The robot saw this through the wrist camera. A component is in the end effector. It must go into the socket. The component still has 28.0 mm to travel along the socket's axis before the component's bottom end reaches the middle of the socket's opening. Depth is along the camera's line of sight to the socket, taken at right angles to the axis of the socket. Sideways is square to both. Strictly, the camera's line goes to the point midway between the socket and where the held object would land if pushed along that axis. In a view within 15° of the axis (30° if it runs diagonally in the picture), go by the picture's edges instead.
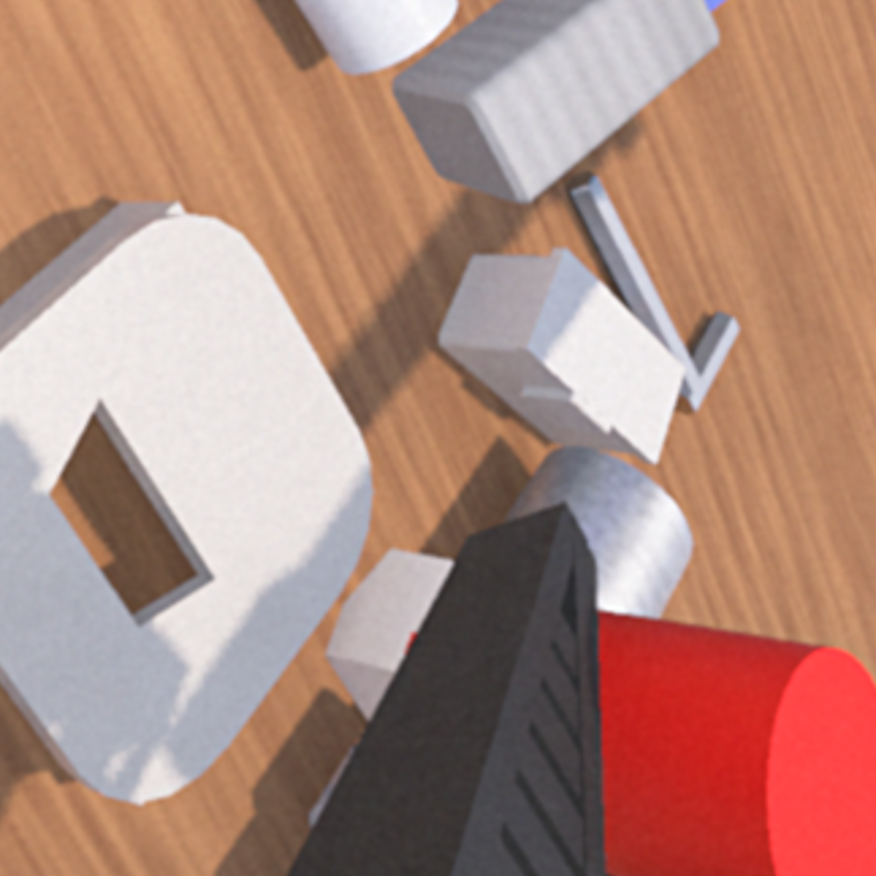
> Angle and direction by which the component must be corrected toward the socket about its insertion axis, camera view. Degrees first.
2° clockwise
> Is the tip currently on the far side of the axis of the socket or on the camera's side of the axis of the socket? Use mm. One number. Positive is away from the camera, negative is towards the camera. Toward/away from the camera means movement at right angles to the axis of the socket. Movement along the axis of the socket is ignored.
8.6
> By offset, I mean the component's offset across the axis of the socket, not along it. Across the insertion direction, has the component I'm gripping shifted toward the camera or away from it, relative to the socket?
It has shifted away from the camera.
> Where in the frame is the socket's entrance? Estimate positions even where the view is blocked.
(128, 525)
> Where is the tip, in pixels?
(359, 667)
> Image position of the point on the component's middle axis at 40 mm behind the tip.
(741, 774)
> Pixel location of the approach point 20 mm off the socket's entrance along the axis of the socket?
(257, 554)
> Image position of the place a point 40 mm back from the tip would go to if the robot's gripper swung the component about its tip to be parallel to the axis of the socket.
(740, 774)
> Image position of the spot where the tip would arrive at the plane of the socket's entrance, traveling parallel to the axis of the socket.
(169, 614)
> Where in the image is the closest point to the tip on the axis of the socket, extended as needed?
(316, 567)
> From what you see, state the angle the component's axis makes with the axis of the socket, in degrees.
0 degrees
